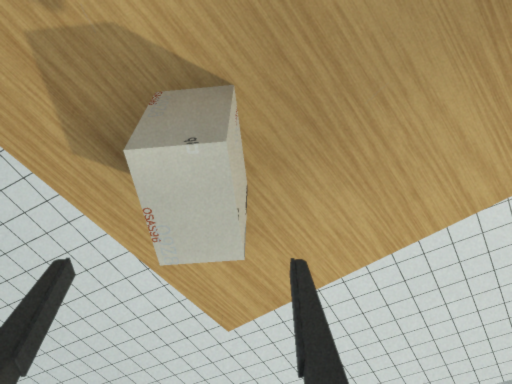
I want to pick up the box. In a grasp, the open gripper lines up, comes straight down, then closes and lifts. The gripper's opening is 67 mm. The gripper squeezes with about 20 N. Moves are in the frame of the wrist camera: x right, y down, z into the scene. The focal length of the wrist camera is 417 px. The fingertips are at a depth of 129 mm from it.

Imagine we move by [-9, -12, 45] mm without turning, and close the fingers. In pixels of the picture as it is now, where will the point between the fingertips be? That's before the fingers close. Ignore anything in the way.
[179, 217]

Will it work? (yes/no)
no

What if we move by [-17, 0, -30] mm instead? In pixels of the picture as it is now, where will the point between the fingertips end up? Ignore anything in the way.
[86, 288]

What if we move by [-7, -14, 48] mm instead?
[184, 212]

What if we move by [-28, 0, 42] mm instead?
[131, 247]

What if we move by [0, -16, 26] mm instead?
[194, 209]

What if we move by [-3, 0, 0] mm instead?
[172, 266]

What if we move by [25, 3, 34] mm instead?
[260, 257]

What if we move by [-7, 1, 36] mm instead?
[180, 251]

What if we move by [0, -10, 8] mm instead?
[185, 230]
